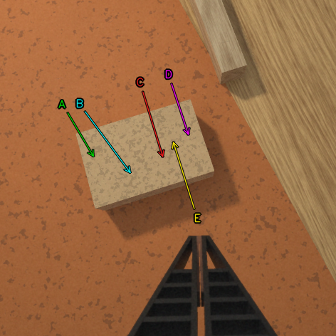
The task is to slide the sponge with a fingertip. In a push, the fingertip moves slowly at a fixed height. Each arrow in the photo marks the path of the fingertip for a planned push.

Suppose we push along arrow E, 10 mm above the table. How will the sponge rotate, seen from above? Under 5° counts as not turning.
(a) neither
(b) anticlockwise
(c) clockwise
b
